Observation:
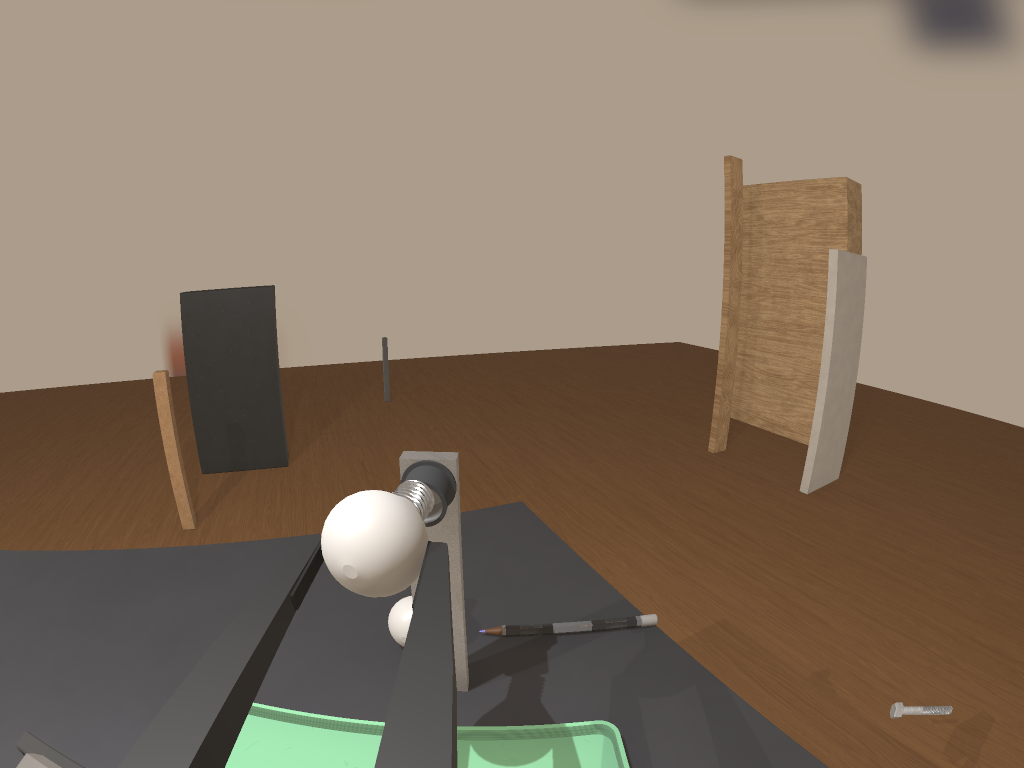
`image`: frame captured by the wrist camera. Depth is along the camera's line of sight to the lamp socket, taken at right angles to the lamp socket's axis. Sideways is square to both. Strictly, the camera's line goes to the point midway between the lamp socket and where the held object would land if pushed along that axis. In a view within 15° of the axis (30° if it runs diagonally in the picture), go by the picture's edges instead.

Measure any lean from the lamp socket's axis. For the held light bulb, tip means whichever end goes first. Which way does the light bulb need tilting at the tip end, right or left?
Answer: Left

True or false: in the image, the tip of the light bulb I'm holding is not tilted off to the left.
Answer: True

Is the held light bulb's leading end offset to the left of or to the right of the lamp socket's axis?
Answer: left

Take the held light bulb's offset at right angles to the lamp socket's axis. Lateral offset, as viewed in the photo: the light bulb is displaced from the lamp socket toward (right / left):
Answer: Left

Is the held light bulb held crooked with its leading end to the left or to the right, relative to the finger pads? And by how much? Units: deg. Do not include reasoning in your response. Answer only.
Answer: right, 11 degrees

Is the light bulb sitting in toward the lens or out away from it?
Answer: in

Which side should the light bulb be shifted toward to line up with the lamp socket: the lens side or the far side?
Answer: the far side

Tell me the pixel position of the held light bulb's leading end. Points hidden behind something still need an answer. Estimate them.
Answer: (416, 497)

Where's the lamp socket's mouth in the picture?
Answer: (421, 505)

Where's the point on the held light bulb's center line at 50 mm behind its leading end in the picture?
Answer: (360, 560)

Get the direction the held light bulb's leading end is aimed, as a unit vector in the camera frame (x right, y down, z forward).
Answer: [0.19, -0.19, 0.96]

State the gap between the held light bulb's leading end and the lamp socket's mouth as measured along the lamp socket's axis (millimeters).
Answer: 4.7 mm

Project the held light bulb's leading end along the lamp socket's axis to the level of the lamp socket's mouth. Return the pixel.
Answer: (418, 492)
